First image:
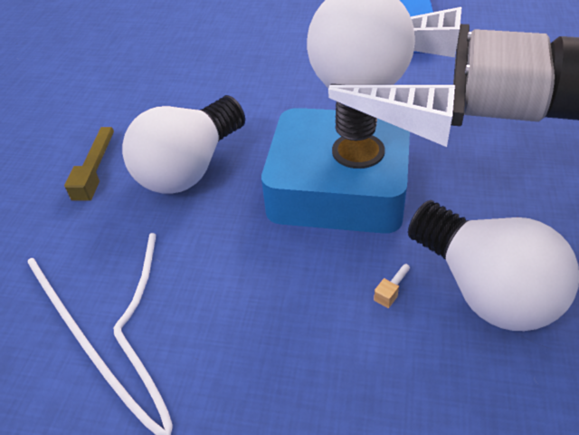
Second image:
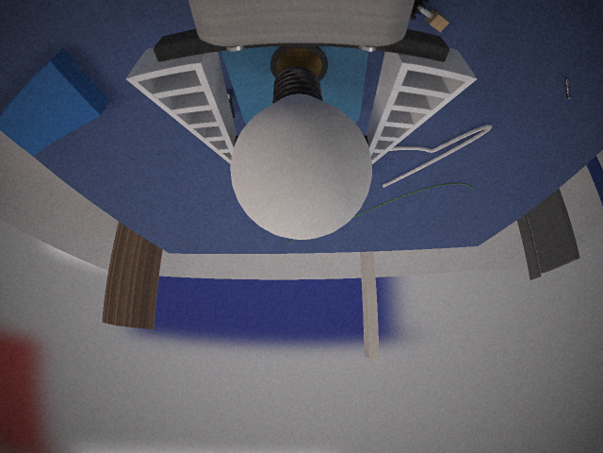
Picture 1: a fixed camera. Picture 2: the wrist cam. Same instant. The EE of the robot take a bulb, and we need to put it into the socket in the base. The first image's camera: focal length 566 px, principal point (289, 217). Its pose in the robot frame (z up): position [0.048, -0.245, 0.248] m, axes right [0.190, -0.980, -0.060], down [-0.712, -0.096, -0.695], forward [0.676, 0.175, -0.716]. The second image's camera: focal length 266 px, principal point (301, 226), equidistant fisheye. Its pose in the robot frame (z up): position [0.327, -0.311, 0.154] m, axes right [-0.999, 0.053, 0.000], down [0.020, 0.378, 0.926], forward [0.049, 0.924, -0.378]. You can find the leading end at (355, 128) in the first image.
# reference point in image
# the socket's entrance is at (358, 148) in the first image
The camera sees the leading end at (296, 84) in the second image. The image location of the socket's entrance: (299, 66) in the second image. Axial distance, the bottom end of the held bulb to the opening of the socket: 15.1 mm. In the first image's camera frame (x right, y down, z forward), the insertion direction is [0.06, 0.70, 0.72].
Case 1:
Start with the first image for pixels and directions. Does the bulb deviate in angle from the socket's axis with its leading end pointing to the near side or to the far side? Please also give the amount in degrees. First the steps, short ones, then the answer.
If it were straight, the bulb would be seen about 53° from end-on
It's seen about 50° from end-on
Its rear end leans 53 - 50 = 3° to the near side, so its leading end points to the far side
Final answer: Far side, 3°

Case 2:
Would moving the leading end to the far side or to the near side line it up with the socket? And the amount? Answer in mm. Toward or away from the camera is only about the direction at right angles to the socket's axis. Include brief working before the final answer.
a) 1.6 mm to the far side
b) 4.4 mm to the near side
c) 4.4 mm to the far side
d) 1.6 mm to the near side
The first image: leading end at (355, 128), socket at (358, 148)
The second image: leading end at (296, 84), socket at (299, 66)
Let g be the gap along the axis, d the offset away from the first image's camera, and s the offset to the right in the first image
s ≈ -2.1 mm
In the first image it looks 12.7 mm out along the axis: 0.78 g + 0.63 d = 12.7
In the second image it looks -1.2 mm across the axis (right is positive): -0.99 d - 0.16 s = -1.2
Solving: g = 15.0 mm, d = 1.6 mm
Final answer: d

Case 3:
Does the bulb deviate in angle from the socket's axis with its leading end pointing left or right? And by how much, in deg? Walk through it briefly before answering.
Leading end at (355, 128)
50 mm back along its center line: (359, 58)
If it were straight, that would be at (357, 56)
The difference has a component of 1.8 px right
At about 1.8 px/mm, that's 1.8 / 1.8 = 1.0 mm
Its rear end leans asin(1.0 / 50) = 1° that way, so its leading end points left
Final answer: Left, 1°
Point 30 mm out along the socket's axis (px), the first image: (359, 109)
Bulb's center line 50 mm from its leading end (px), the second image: (300, 151)
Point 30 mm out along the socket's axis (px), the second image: (298, 97)
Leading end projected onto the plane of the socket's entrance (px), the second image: (297, 69)
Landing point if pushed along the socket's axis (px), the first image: (355, 147)
